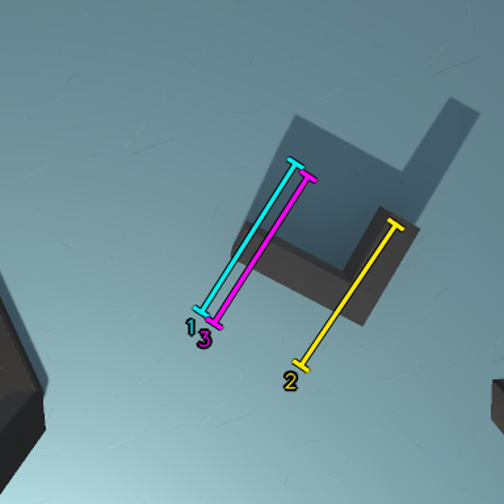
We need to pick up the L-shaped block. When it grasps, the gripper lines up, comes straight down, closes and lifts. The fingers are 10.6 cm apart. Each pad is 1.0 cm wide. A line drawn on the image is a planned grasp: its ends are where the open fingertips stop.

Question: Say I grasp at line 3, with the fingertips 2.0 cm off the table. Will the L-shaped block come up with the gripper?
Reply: Yes.
